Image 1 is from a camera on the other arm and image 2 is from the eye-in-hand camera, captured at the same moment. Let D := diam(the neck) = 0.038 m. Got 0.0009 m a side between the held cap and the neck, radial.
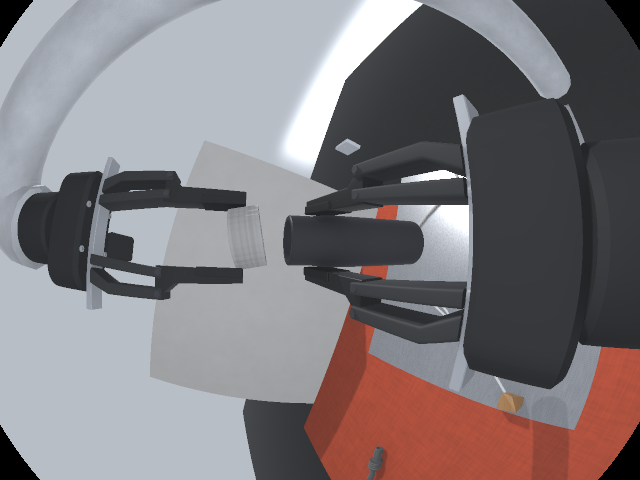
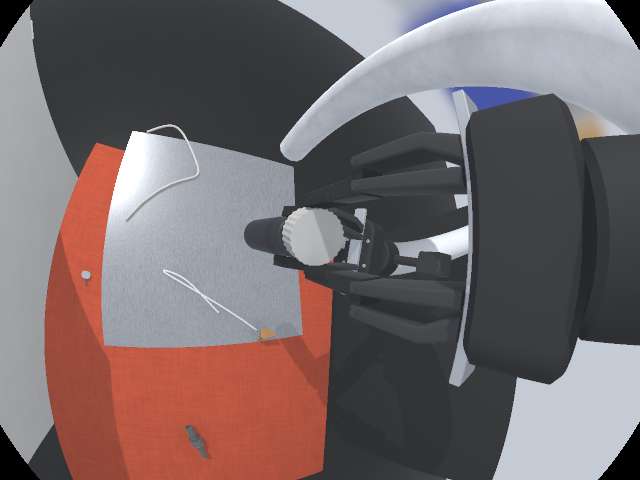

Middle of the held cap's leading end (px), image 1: (262, 235)
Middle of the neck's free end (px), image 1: (287, 240)
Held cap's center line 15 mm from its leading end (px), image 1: (242, 238)
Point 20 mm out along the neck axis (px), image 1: (260, 239)
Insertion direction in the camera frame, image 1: [0.95, 0.03, 0.32]
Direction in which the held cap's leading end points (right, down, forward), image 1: [0.96, -0.15, 0.22]
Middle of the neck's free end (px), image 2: (297, 236)
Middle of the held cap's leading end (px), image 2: (307, 233)
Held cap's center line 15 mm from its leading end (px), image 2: (314, 236)
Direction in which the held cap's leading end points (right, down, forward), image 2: [-0.42, -0.17, 0.89]
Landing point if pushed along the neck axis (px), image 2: (297, 233)
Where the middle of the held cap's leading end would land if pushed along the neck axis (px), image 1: (287, 235)
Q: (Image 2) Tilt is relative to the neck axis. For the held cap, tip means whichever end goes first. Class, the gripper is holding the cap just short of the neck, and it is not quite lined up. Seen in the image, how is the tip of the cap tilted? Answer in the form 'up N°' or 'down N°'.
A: up 9.0°
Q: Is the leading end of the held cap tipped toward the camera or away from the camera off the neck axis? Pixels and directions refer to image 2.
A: Away
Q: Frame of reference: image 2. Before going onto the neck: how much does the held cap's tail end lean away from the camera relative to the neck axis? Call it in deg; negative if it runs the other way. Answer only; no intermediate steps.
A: -7.3
